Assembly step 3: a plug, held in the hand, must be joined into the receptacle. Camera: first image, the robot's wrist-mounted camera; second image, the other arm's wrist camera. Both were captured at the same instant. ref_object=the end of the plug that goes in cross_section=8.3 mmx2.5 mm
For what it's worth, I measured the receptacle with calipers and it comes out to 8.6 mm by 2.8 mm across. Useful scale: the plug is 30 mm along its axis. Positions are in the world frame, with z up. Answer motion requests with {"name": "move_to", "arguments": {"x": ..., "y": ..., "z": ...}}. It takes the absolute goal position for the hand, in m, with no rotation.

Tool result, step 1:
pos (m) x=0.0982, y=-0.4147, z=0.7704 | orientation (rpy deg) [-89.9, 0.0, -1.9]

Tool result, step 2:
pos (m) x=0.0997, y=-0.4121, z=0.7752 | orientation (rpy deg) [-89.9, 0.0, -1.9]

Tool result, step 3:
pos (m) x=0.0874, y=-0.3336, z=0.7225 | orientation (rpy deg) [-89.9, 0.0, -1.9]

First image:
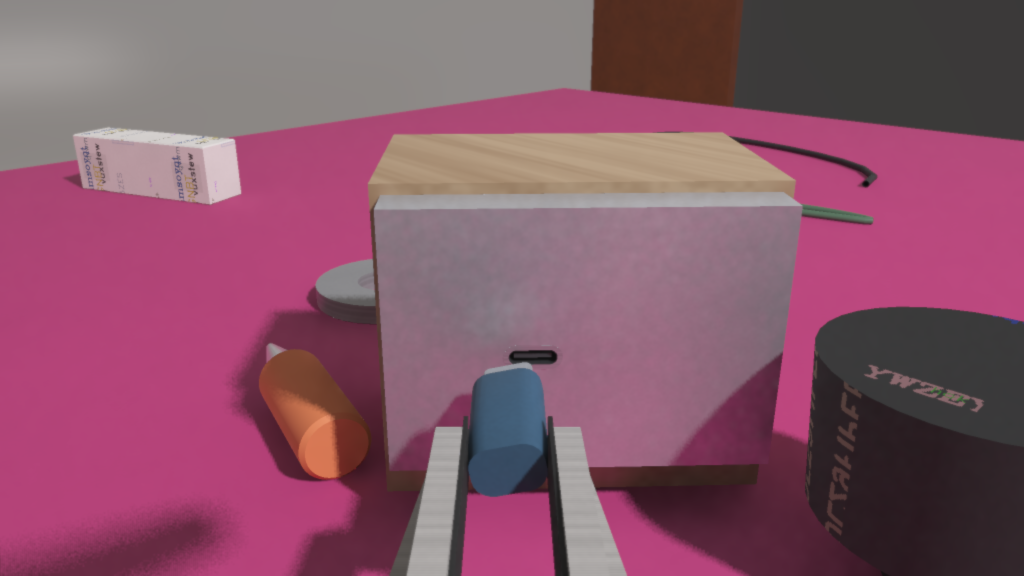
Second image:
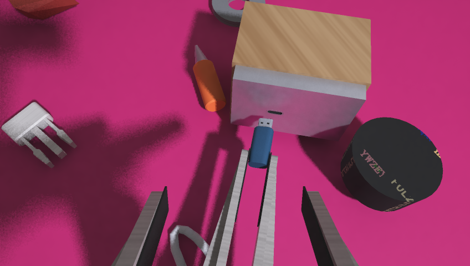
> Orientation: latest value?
[-89.9, 0.0, -1.9]
